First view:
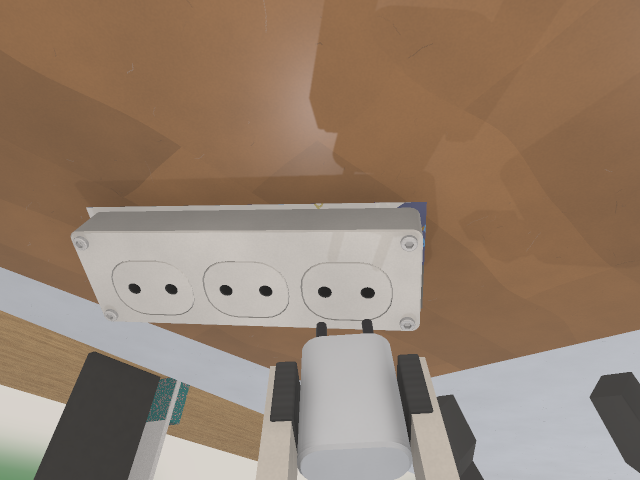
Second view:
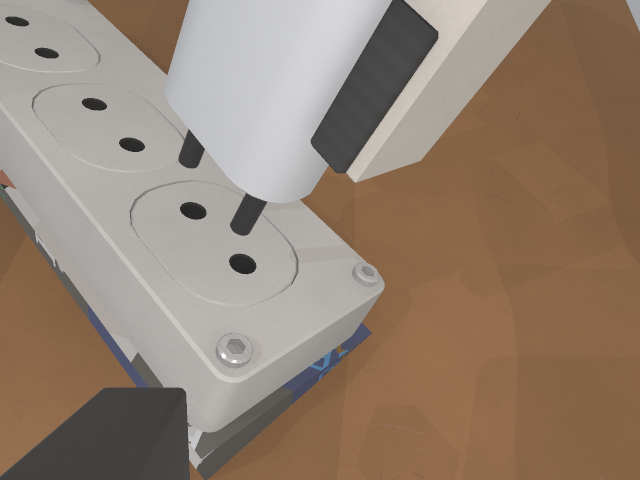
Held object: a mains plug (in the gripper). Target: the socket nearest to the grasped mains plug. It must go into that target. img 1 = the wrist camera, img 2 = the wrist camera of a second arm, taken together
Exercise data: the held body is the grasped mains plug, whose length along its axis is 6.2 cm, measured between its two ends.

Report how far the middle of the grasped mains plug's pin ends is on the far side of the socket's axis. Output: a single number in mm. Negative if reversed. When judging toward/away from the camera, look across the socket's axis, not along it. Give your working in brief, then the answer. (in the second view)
The second view: tip at (213, 194), socket at (217, 236)
The first view: tip at (344, 323), socket at (346, 292)
Let g be the gap along the axis, d the offset away from the second view's camera, and s the offset to the right in the second view
s ≈ -3.5 mm
In the second view it looks 7.9 mm out along the axis: 0.75 g + 0.66 d + 0.01 s = 7.9
In the first view it looks 12.8 mm out along the axis: 0.62 g - 0.49 d - 0.61 s = 12.8
Solving: g = 14.1 mm, d = -4.0 mm
Answer: -4.0

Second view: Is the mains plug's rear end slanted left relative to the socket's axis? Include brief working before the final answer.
Tip at (213, 194)
30 mm back along its center line: (268, 73)
If it were straight, that would be at (253, 58)
The difference has a component of 18.7 px right
At about 6.15 px/mm, that's 18.7 / 6.15 = 3.0 mm
Its rear end leans asin(3.0 / 30) = 6° that way, so its tip points left
Answer: no

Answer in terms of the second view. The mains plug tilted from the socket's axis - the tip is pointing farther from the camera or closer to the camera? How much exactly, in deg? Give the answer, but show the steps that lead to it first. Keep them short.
Tip at (213, 194)
30 mm back along its center line: (268, 73)
If it were straight, that would be at (253, 58)
The difference has a component of 6.6 px closer to the camera
At about 2.32 px/mm, that's 6.6 / 2.32 = 2.8 mm
Its rear end leans asin(2.8 / 30) = 5° that way, so its tip points farther from the camera
Answer: farther, 5 degrees

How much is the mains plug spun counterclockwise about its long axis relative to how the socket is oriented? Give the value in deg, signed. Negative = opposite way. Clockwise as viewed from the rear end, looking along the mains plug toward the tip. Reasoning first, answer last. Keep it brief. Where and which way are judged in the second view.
Across its tip, its midline runs from (182, 155) to (245, 236)
Matched to the socket, that would run from (182, 155) to (245, 236)
So it's rolled about 0°
Answer: 0
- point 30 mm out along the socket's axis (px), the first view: (339, 341)
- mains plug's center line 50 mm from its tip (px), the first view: (352, 430)
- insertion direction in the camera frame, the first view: [0.14, -0.50, 0.85]
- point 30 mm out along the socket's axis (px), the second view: (253, 126)
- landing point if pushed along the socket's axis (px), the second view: (198, 243)
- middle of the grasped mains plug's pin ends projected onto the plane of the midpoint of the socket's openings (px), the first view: (346, 301)

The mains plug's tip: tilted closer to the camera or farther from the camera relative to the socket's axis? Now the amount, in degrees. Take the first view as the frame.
farther, 1 degree

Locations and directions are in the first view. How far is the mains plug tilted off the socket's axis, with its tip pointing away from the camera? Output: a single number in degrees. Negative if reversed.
1
